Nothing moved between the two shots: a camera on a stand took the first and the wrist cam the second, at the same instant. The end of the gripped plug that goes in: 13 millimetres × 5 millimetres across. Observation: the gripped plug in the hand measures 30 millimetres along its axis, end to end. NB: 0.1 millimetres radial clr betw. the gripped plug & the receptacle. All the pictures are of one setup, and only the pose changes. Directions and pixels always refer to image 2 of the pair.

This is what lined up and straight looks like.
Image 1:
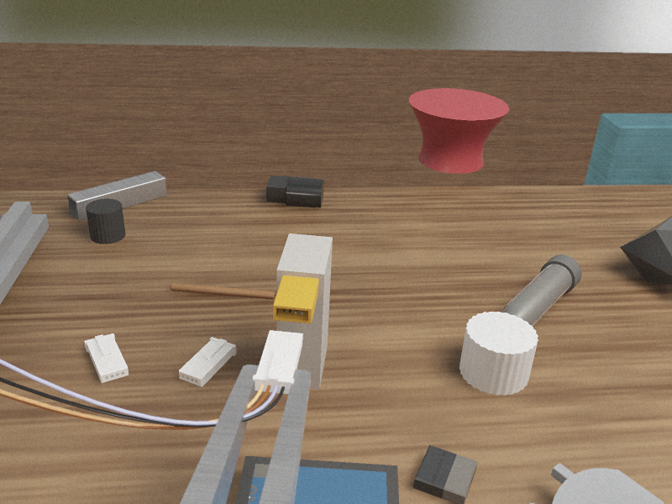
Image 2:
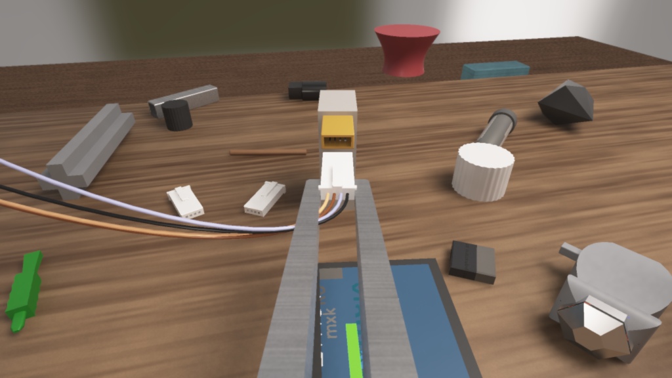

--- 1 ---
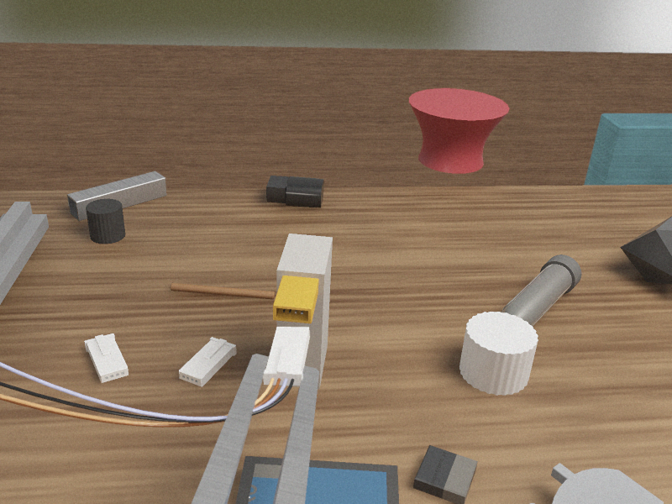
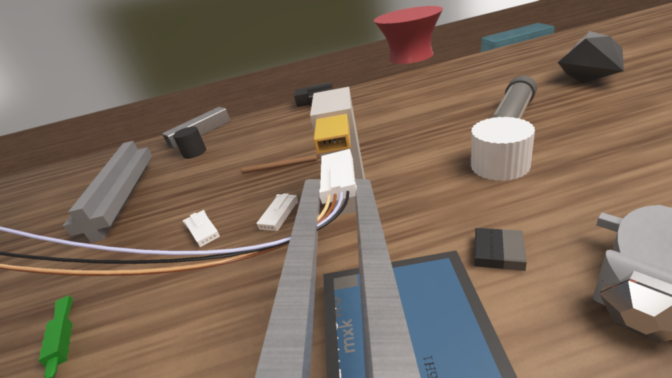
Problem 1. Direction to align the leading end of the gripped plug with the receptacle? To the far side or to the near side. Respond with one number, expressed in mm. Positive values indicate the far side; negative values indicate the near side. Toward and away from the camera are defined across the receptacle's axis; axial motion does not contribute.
-3.0
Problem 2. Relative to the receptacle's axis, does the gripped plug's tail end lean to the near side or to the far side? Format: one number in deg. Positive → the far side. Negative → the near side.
0
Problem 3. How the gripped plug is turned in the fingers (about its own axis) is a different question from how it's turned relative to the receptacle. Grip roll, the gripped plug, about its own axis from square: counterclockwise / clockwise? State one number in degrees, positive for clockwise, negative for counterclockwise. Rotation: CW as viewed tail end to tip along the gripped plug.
-15
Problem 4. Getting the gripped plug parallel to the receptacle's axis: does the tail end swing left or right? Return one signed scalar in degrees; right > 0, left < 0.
-1
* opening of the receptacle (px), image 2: [332, 144]

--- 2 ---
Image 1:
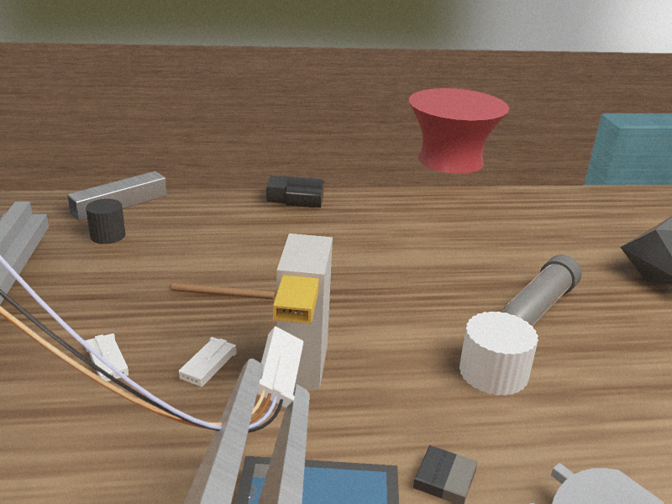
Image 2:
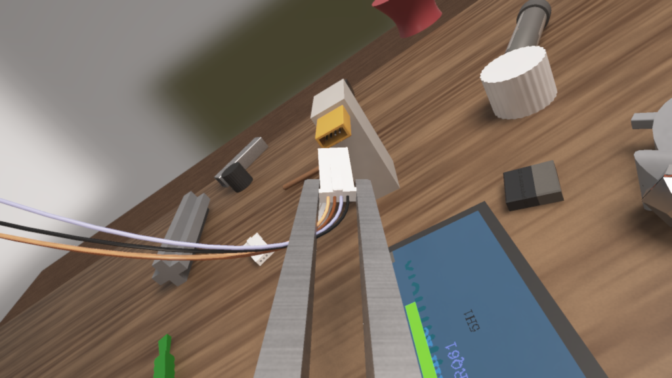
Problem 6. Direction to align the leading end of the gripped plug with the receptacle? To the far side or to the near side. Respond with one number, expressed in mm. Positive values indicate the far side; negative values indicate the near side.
0.0
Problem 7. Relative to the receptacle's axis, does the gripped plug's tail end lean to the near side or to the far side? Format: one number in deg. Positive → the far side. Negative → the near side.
8
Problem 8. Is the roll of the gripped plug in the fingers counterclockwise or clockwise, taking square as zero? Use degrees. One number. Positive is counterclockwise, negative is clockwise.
0
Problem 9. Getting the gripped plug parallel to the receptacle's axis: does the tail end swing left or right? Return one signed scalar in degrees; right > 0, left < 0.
-5
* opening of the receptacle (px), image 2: [333, 137]

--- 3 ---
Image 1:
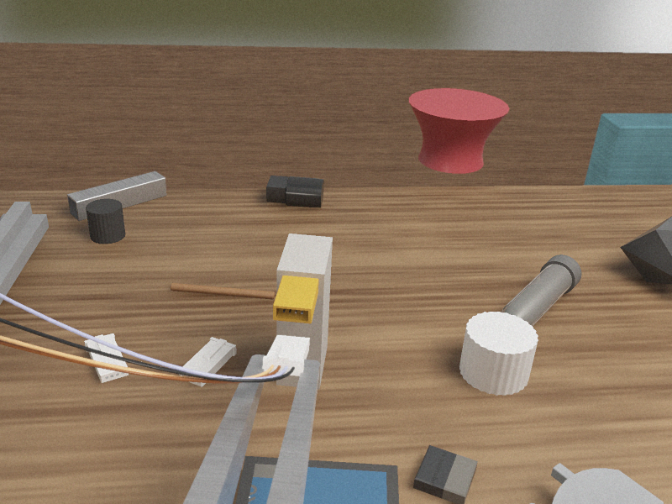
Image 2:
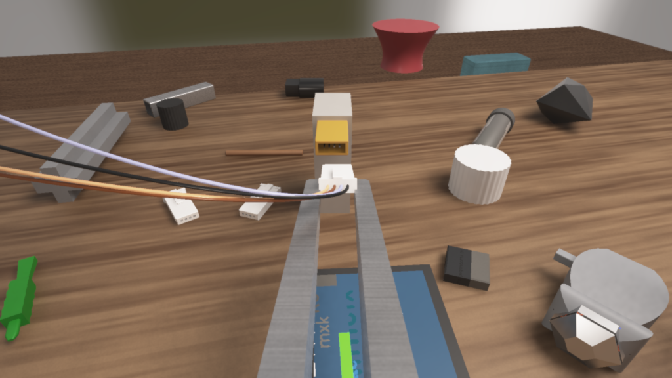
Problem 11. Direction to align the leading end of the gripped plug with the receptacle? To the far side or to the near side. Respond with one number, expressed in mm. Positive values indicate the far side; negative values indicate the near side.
-4.0
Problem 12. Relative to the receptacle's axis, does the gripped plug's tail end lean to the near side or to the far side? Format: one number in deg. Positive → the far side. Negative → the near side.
-20
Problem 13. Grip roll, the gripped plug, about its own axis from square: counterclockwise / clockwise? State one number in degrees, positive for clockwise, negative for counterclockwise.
0
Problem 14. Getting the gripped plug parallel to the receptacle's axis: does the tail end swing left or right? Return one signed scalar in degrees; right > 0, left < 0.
0
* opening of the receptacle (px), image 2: [331, 148]
